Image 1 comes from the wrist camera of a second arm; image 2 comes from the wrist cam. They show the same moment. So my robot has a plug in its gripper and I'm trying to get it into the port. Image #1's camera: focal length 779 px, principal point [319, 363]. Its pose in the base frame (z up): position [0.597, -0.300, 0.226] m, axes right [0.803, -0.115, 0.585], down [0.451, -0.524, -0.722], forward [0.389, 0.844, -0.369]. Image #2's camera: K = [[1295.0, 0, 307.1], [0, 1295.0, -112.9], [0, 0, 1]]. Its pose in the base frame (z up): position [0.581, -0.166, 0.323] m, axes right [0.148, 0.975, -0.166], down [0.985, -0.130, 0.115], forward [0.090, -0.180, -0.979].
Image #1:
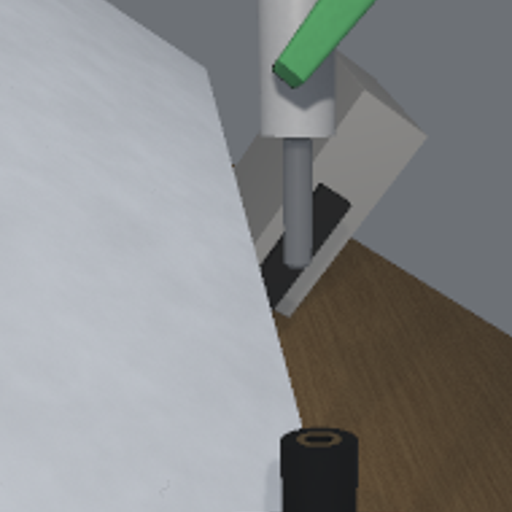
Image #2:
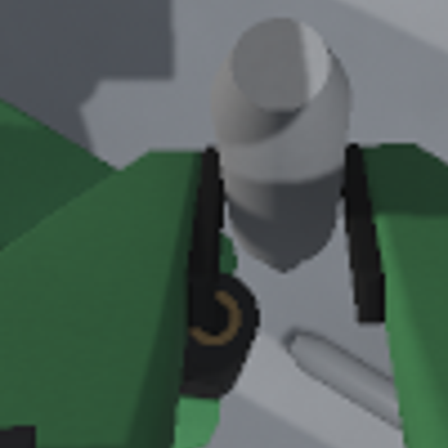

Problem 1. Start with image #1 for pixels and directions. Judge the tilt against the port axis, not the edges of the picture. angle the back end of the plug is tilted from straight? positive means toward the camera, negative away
+5°

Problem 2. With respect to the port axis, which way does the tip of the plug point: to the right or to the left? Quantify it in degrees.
left, 1 degree

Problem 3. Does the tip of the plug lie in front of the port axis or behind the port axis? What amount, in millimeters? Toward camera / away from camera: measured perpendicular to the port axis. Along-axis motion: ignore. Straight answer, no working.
behind, 6.2 mm
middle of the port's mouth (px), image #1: [319, 439]
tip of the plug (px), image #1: [297, 266]
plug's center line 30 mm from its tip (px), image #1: [297, 40]
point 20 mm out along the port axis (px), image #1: [317, 300]
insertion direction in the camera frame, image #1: [0.01, 0.97, 0.23]
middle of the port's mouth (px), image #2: [213, 318]
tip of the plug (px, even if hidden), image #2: [284, 254]
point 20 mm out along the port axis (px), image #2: [221, 283]
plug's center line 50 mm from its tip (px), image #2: [281, 97]
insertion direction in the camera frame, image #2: [-0.10, 0.48, 0.87]
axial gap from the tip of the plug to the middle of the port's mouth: 24.0 mm
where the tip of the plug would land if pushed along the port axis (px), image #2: [266, 299]
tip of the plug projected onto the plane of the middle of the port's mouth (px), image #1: [300, 426]

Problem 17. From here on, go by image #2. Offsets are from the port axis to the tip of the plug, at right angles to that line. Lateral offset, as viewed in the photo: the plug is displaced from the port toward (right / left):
Right

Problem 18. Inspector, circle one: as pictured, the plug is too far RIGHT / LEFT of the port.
Right
